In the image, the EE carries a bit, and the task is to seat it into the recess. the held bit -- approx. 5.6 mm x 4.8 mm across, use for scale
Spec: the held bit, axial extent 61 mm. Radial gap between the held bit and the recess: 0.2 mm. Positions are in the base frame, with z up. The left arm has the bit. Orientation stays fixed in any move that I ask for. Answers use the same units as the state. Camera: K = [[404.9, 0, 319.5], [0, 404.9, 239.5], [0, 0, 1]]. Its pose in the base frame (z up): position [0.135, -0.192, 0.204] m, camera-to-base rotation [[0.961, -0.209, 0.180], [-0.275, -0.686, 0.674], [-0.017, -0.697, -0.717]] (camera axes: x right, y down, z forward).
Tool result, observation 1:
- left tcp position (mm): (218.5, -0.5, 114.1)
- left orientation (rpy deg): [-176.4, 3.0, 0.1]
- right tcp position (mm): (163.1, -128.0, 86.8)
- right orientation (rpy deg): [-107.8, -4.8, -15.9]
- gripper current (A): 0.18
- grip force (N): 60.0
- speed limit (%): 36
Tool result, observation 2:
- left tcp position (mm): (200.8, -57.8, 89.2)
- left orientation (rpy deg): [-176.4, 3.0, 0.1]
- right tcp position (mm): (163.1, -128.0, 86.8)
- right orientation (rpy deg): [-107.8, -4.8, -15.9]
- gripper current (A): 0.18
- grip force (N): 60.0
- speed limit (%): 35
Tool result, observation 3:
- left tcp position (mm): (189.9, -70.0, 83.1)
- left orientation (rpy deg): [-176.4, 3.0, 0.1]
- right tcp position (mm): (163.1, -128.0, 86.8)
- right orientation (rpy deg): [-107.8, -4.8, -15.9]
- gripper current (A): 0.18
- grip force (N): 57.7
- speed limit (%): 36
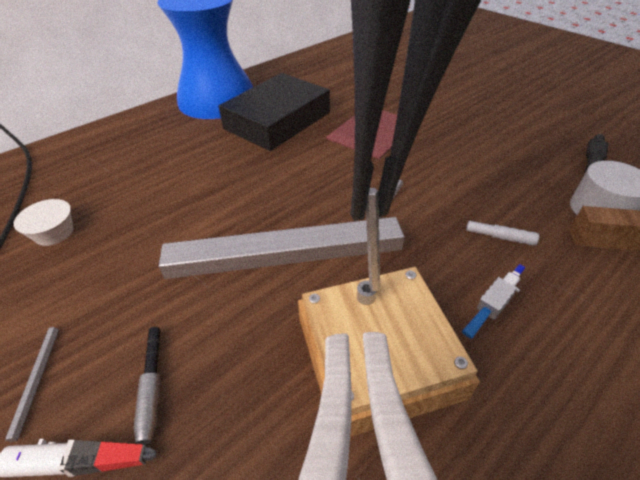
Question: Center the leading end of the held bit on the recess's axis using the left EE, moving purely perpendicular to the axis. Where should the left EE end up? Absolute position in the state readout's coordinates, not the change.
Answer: (186.4, -68.1, 83.1)
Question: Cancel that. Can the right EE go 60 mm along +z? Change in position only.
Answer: (0.0, 0.0, 60.0)
